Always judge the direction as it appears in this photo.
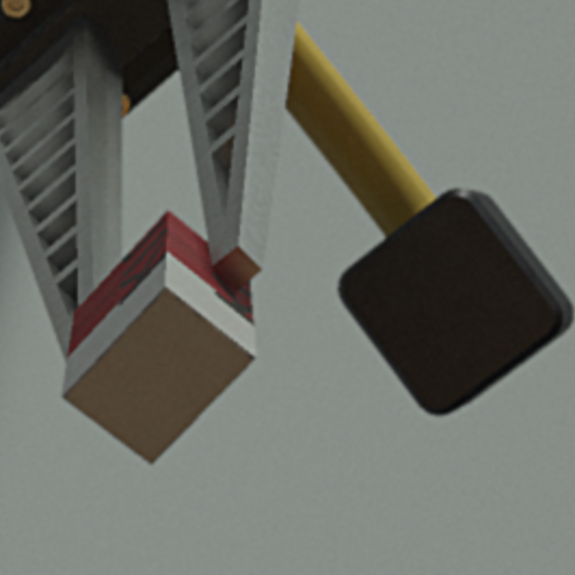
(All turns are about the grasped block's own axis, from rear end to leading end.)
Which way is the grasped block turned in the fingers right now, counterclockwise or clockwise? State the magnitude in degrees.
7.4° counterclockwise
